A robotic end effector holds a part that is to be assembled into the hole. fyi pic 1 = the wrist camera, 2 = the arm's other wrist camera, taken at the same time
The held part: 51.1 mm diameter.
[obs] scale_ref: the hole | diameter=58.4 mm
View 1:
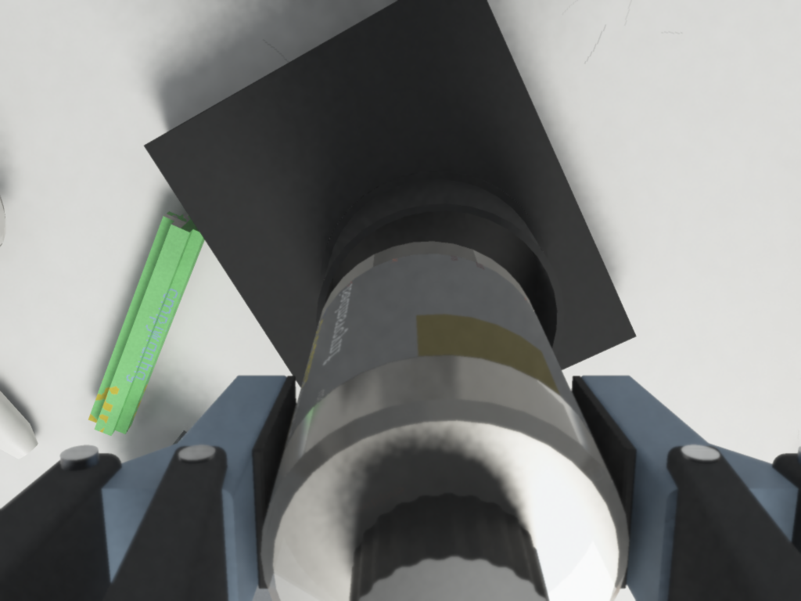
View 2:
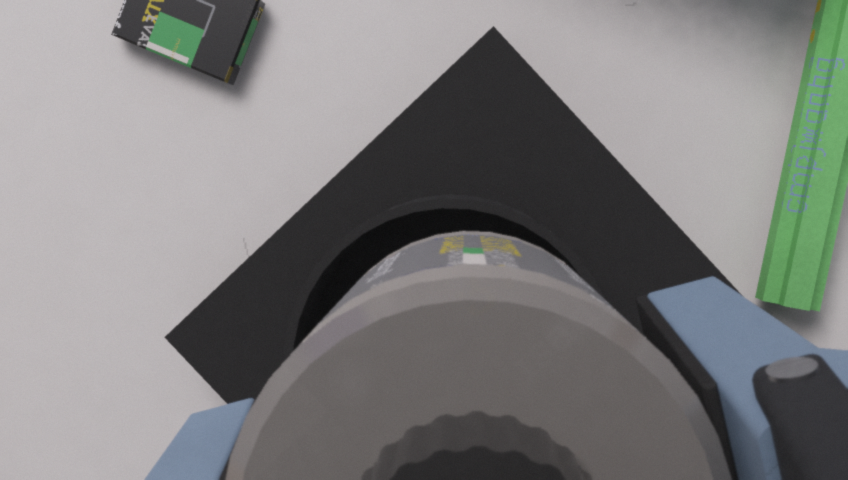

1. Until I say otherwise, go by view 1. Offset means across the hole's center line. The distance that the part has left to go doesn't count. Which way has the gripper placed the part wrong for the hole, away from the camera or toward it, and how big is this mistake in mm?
Toward the camera, 1.0 mm.

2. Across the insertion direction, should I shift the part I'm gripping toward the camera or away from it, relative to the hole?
I should shift it away from the camera.

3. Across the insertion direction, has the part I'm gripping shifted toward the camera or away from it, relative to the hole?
It has shifted toward the camera.

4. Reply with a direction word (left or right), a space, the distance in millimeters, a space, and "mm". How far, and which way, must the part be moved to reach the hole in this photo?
right 3.6 mm
